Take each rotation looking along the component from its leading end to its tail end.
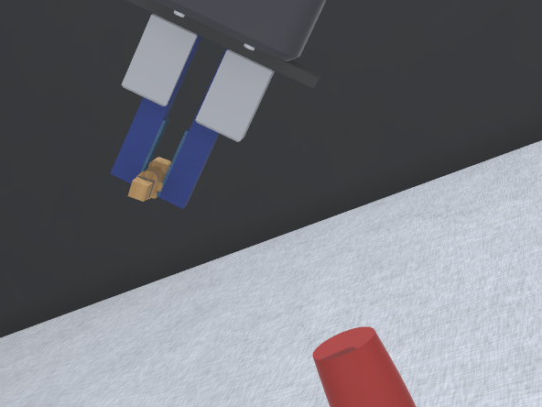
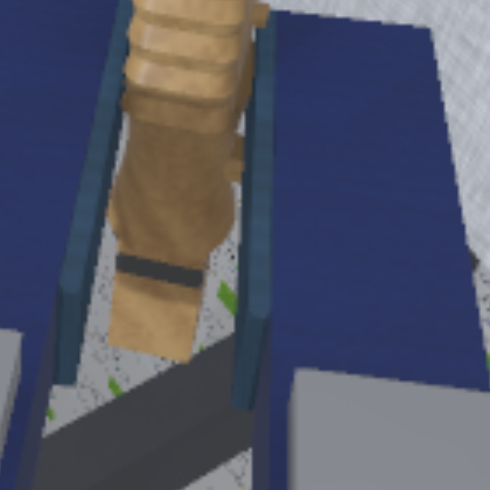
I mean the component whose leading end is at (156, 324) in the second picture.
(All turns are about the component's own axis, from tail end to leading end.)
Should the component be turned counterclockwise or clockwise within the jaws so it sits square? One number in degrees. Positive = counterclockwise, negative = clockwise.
-6
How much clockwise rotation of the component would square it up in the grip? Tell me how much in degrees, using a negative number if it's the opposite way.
+6
